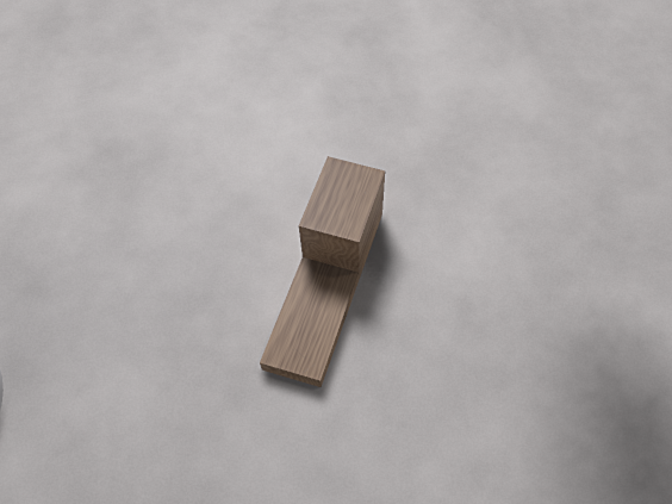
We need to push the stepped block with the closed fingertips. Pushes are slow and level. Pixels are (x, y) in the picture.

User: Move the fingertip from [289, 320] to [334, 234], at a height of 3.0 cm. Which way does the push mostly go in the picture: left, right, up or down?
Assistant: up

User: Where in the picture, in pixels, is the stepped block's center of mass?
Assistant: [335, 244]

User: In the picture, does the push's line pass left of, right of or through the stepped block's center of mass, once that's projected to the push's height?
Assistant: Through it

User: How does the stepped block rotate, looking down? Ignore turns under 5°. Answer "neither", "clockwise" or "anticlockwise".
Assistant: neither
